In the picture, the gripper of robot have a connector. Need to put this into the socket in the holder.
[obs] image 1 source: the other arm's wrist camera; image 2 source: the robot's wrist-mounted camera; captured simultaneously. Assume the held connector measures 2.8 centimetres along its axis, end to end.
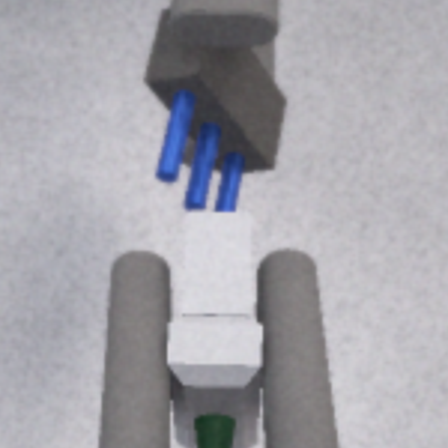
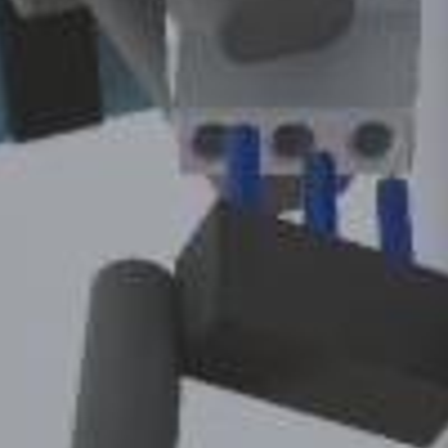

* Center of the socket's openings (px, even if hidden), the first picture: (220, 254)
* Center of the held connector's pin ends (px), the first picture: (193, 207)
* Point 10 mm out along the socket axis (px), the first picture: (222, 191)
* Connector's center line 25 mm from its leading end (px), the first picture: (224, 67)
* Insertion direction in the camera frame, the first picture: [-0.03, 0.86, -0.50]
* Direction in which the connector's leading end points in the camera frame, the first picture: [-0.18, 0.85, -0.50]
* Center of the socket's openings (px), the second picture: (294, 143)
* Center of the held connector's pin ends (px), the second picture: (318, 161)
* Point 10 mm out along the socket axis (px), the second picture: (294, 203)
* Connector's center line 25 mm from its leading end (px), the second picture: (325, 362)
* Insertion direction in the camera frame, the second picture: [-0.01, -0.59, 0.80]
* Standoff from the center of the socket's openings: 8.7 mm
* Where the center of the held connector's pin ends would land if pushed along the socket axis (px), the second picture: (317, 110)
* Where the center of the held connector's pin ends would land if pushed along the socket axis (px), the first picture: (191, 261)
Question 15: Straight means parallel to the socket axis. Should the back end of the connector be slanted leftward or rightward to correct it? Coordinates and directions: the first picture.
It should be slanted leftward.
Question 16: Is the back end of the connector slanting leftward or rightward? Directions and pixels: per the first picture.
It slants rightward.
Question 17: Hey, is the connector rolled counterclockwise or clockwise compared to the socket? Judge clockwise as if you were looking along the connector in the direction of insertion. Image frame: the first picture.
Clockwise
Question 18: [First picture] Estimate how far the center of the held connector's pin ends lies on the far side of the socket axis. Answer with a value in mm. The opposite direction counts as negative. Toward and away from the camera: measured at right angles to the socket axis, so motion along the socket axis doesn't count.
2.5
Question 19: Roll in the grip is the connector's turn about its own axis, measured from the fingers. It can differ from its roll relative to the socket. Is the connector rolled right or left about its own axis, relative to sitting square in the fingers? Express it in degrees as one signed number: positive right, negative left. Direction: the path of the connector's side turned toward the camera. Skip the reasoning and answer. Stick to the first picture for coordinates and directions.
-27
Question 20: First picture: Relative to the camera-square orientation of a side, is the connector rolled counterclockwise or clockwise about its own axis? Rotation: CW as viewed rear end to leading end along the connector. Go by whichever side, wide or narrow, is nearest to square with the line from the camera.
Clockwise
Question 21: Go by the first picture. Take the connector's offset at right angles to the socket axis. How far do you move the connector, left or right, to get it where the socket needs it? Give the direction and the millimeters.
4.0 mm right
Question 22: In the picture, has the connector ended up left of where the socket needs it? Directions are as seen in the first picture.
Yes
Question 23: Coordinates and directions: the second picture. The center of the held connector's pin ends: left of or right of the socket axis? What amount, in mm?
Right, 2.4 mm
